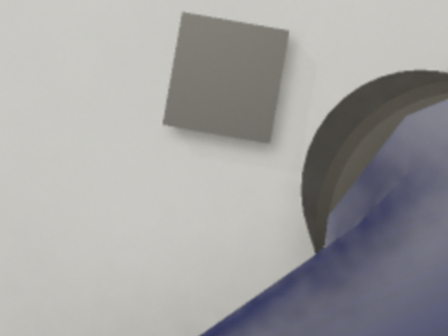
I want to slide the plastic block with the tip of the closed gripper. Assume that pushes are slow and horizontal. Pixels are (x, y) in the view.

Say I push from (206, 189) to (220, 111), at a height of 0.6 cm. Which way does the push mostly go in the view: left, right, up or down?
up

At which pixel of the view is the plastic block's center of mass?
(226, 75)

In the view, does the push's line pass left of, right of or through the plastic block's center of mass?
Through it

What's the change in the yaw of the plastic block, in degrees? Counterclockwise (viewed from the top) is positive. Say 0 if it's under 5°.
0
